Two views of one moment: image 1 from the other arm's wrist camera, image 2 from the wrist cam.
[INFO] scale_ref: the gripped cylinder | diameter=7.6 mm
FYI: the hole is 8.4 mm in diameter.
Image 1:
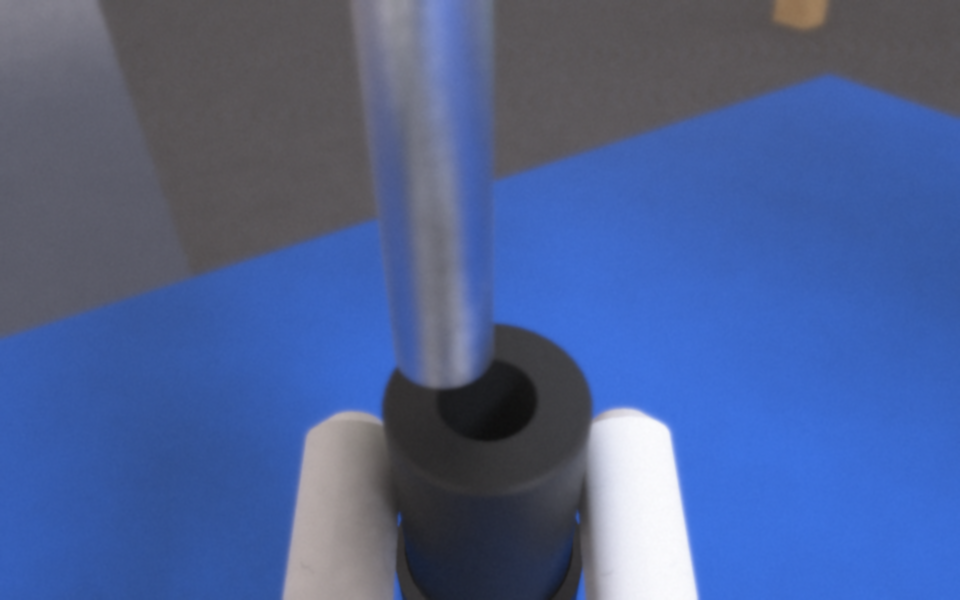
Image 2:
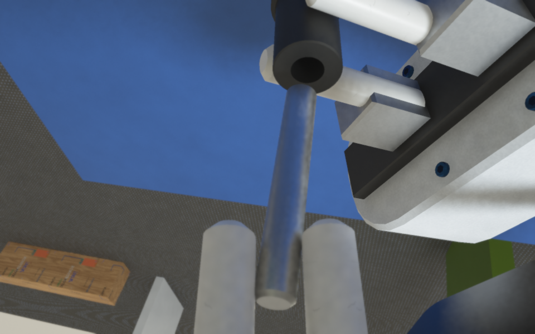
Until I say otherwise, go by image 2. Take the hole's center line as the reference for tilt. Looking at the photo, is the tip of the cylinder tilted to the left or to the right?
To the right.
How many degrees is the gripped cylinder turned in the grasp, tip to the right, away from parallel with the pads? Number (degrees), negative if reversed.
+8
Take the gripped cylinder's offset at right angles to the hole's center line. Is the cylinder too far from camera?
Yes
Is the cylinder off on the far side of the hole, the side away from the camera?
Yes
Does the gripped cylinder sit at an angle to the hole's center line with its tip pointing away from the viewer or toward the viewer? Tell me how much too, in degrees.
3° away
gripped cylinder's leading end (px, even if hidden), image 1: (444, 359)
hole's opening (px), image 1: (487, 398)
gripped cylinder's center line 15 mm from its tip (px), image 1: (434, 195)
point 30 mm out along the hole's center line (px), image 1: (483, 68)
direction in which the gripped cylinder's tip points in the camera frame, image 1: [0.01, 0.76, 0.65]
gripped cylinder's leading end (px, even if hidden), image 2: (301, 93)
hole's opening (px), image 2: (307, 70)
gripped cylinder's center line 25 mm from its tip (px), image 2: (291, 172)
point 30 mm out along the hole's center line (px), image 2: (308, 167)
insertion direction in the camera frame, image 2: [0.05, -0.80, 0.59]
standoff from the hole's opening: 5.2 mm
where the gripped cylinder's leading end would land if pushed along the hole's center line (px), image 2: (301, 79)
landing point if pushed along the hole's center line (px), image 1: (447, 399)
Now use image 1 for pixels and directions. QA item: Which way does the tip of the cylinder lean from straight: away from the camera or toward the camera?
The tip leans 6° toward the camera.
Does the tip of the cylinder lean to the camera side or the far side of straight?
It leans to the camera side, by 6°.
